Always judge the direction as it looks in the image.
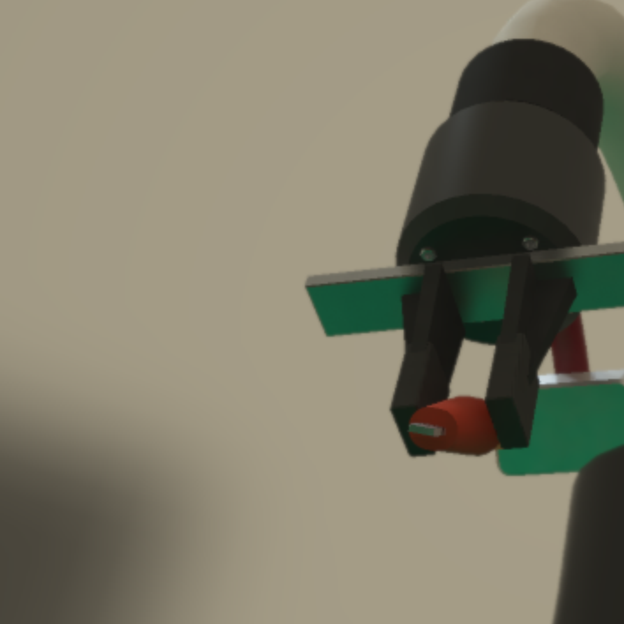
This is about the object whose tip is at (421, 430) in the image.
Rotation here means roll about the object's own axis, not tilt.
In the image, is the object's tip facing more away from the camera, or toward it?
Toward
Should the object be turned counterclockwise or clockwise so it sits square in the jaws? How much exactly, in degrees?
15° counterclockwise
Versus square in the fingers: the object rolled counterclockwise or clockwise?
Clockwise
